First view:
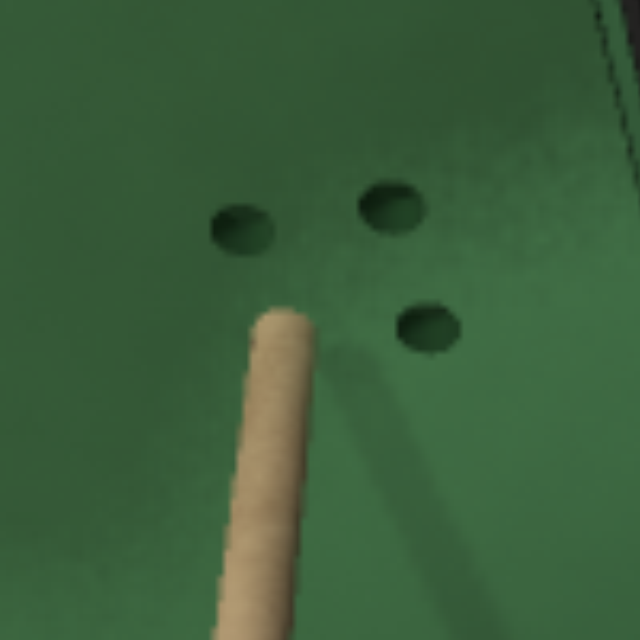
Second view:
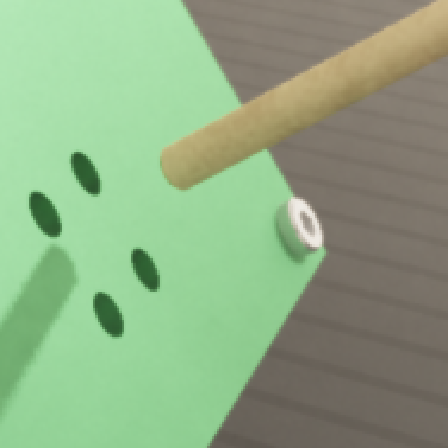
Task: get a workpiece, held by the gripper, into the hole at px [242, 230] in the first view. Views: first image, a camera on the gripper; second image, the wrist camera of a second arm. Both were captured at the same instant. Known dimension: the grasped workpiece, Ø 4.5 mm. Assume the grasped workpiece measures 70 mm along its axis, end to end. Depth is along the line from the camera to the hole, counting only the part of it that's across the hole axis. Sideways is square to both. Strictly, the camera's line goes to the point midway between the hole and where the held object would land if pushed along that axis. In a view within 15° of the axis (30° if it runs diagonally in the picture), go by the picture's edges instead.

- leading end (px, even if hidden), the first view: [286, 329]
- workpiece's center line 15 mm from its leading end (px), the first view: [270, 477]
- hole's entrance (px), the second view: [86, 173]
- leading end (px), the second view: [170, 171]
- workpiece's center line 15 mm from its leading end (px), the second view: [302, 101]
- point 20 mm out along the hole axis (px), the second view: [254, 82]
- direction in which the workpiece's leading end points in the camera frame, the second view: [-0.81, 0.32, 0.49]
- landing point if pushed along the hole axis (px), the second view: [95, 211]
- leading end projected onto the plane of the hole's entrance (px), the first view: [294, 252]
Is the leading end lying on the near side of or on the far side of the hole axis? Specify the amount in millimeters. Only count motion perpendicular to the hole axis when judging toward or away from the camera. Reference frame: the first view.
1.3 mm to the far side
